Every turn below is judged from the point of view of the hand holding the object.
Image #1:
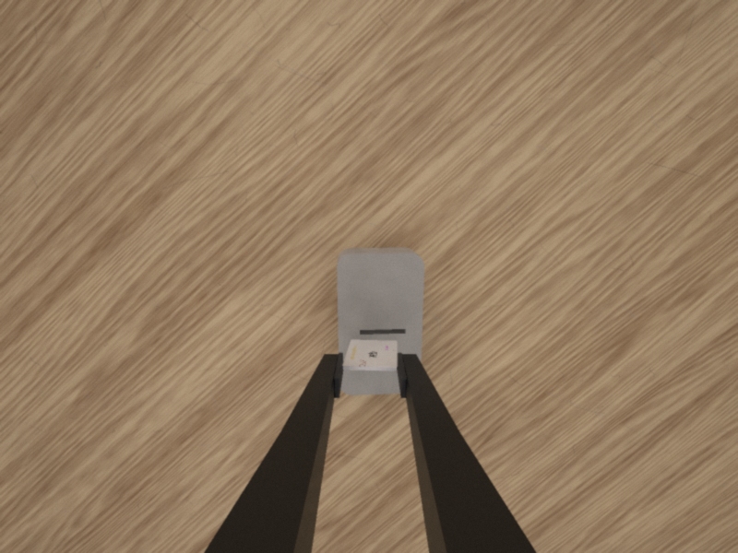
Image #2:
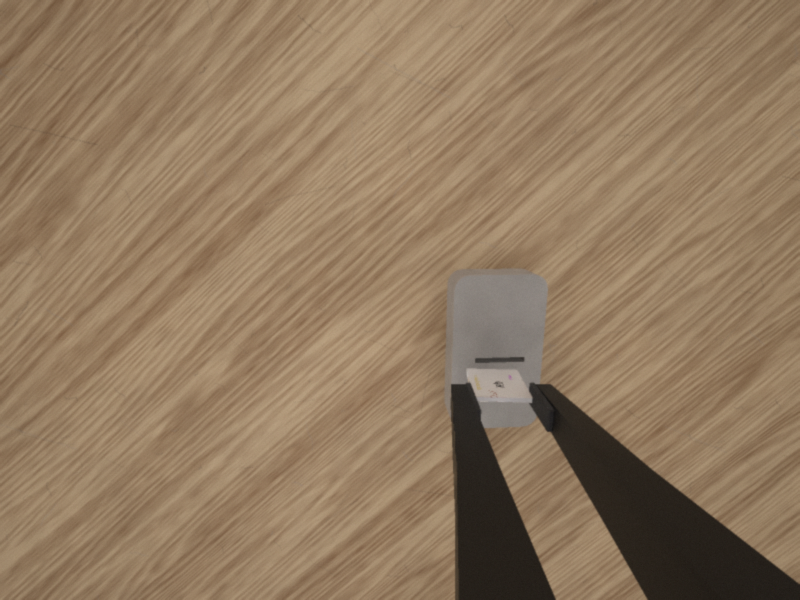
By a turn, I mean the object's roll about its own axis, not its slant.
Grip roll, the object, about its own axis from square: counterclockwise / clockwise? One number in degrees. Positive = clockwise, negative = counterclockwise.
0.0
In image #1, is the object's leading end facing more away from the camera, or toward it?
away
